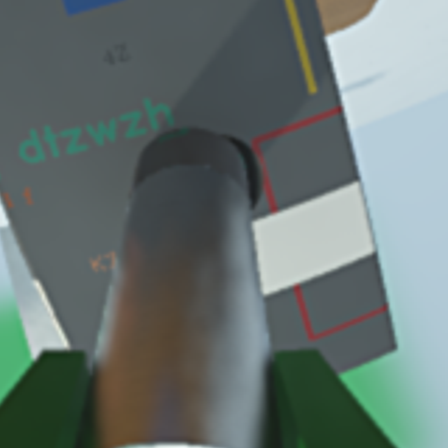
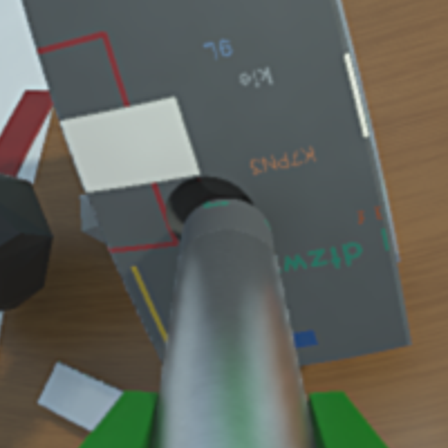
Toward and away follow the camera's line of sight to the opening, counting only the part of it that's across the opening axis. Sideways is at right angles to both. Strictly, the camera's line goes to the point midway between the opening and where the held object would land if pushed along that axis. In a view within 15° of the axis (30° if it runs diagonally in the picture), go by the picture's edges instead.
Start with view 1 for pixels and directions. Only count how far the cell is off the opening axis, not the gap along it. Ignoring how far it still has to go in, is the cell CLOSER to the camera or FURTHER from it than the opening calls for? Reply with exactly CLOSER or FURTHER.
CLOSER

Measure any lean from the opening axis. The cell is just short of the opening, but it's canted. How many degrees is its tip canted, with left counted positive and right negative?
-10°

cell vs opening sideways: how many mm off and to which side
2.4 mm, left

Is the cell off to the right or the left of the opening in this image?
The left
